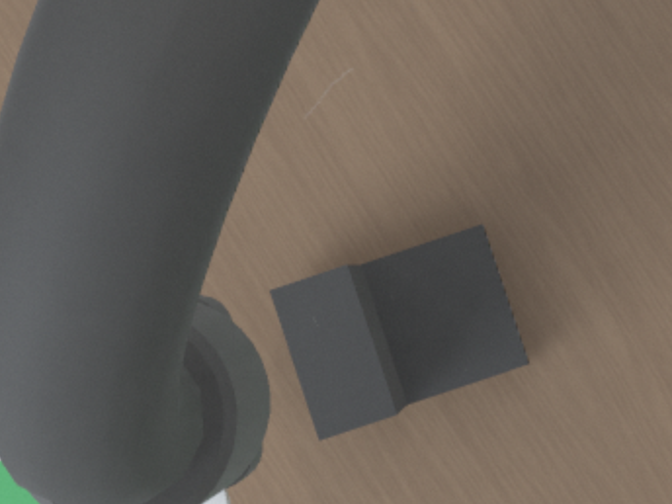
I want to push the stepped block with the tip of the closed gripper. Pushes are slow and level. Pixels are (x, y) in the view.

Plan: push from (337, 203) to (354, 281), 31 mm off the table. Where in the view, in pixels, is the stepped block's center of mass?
(368, 340)

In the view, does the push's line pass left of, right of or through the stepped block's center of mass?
Through it

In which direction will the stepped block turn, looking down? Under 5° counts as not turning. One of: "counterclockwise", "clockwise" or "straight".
straight
